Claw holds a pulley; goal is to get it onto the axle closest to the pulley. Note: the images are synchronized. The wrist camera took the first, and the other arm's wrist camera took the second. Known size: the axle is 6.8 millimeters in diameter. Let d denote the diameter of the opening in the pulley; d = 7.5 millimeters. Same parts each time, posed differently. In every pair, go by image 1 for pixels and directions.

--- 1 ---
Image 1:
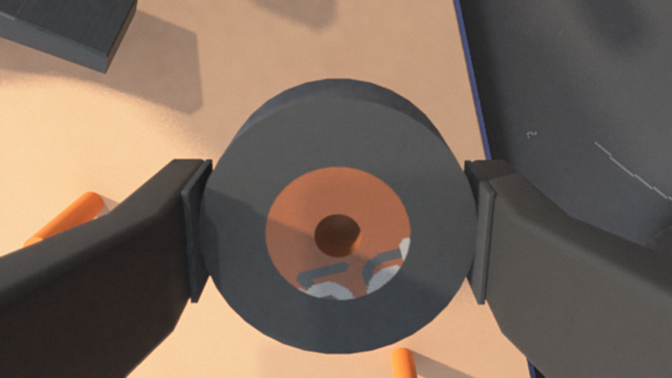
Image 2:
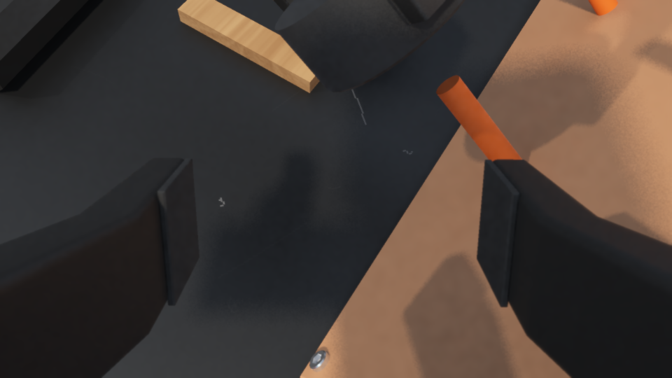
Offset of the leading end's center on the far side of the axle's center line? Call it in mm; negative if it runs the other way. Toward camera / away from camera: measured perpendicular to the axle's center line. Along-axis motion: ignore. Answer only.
-1

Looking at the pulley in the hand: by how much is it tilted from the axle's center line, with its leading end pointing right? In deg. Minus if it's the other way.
0
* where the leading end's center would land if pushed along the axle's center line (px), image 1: [338, 165]
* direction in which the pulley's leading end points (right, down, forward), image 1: [0.01, -0.33, 0.94]

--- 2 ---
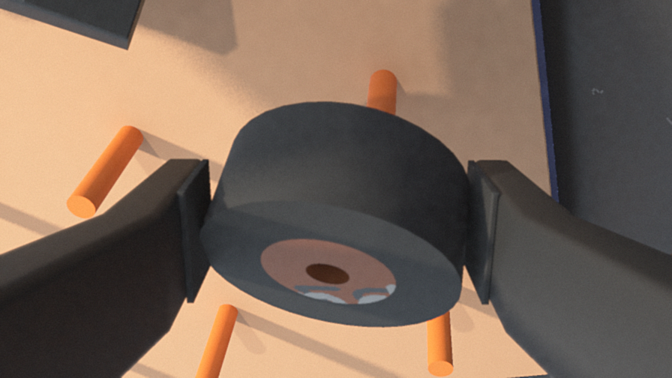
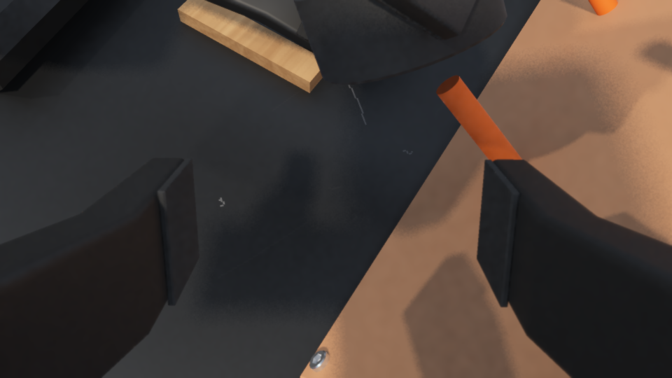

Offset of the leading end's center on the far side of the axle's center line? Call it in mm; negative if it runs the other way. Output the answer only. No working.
-3

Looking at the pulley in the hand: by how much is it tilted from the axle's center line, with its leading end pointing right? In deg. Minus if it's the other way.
4
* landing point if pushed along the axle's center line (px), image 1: [354, 136]
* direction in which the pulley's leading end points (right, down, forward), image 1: [0.19, -0.82, 0.54]

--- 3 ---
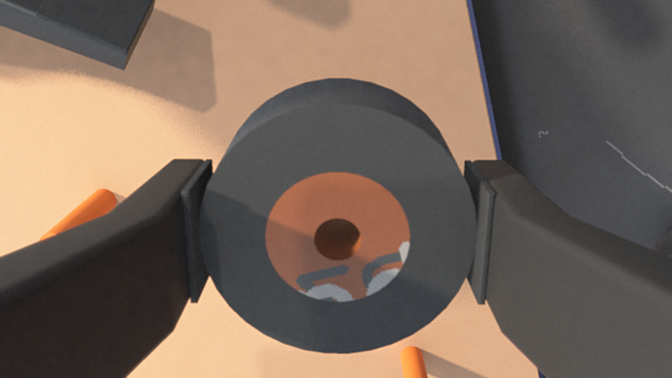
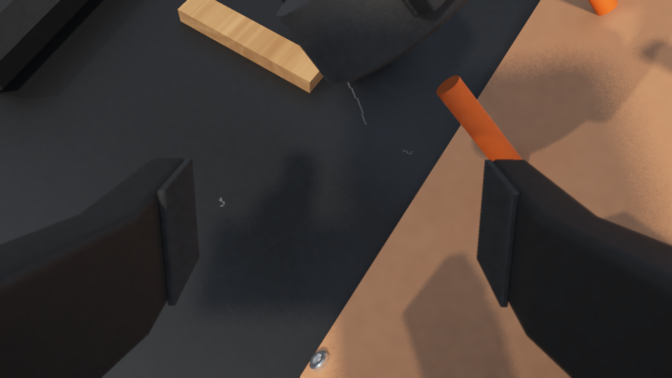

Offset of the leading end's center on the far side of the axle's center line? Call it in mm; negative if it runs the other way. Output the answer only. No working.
-1

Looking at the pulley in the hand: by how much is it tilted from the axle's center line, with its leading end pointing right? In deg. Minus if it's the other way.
1
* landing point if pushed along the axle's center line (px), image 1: [338, 163]
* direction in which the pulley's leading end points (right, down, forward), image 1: [0.01, -0.38, 0.93]
